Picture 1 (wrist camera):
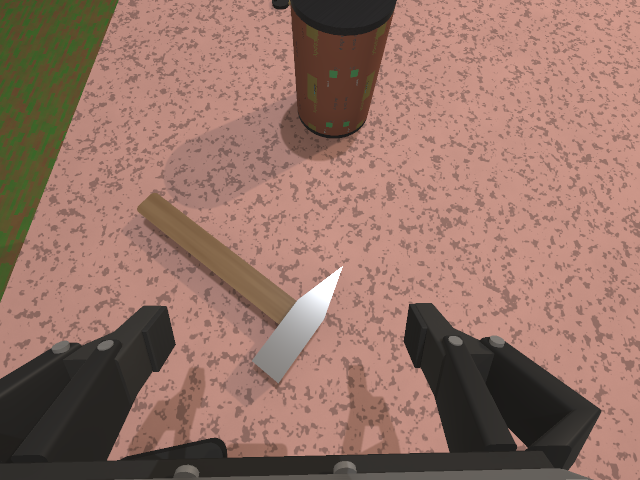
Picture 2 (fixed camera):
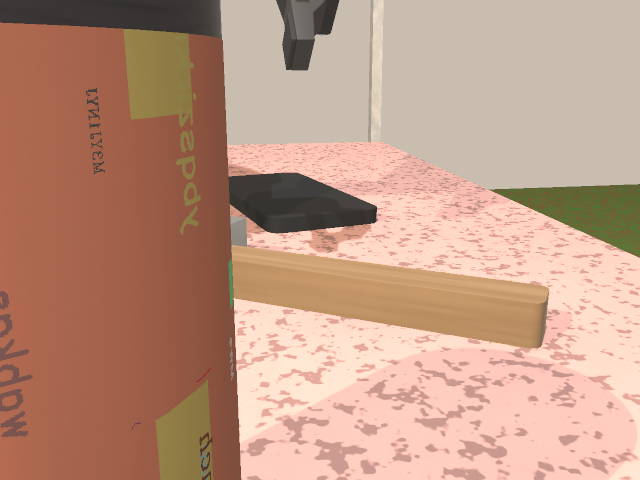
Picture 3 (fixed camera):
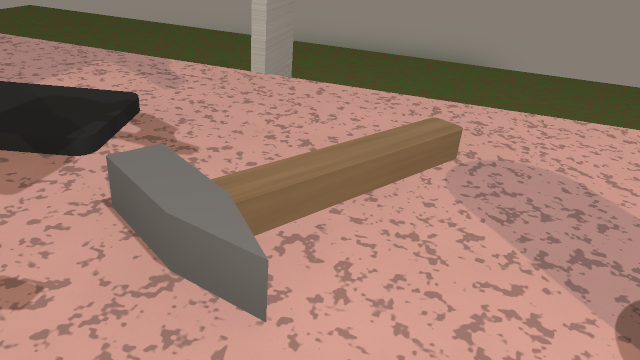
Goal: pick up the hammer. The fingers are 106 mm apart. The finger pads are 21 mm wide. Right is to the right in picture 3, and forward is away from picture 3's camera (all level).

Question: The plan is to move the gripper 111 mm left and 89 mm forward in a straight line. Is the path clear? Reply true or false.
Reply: true
